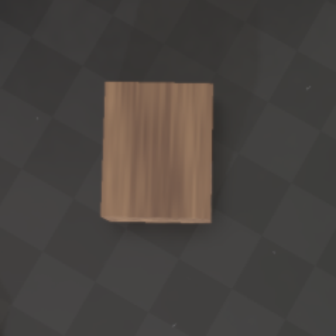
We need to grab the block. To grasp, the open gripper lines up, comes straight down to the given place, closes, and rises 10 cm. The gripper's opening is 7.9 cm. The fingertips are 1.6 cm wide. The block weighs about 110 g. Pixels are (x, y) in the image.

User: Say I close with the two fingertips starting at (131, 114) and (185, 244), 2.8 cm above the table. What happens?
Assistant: A finger hits the block on the way in.
